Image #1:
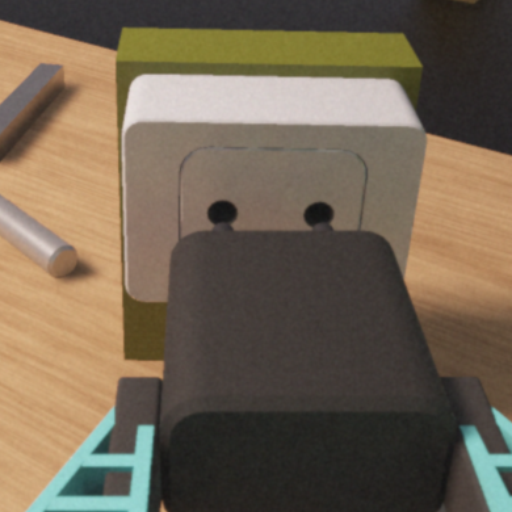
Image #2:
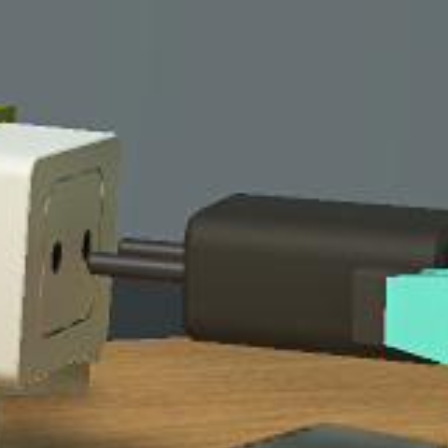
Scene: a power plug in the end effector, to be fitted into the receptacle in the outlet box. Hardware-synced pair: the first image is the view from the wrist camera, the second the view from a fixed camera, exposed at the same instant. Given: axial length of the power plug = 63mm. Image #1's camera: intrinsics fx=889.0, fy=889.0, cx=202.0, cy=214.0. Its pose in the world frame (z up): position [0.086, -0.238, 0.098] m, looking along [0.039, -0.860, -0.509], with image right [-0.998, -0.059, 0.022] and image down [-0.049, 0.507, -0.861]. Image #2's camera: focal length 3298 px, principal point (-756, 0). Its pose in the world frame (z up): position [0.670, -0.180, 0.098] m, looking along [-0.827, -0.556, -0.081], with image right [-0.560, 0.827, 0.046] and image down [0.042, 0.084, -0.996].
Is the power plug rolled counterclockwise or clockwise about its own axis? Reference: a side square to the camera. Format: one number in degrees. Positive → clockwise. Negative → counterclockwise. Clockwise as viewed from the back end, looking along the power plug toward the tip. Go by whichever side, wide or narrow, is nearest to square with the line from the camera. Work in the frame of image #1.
+9

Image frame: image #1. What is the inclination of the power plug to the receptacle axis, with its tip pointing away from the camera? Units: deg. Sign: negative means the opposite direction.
+2
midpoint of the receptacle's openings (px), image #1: (270, 214)
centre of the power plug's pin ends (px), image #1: (272, 231)
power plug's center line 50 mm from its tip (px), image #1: (297, 406)
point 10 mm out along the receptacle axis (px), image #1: (274, 241)
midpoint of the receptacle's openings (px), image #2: (71, 251)
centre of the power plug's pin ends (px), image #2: (105, 255)
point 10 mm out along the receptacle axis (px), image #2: (125, 257)
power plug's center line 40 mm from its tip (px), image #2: (327, 275)
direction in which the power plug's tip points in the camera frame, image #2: [-0.86, -0.05, 0.51]
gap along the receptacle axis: 6.2 mm
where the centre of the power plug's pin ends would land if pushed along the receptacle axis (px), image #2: (71, 251)
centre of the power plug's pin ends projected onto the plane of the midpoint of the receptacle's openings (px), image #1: (270, 214)
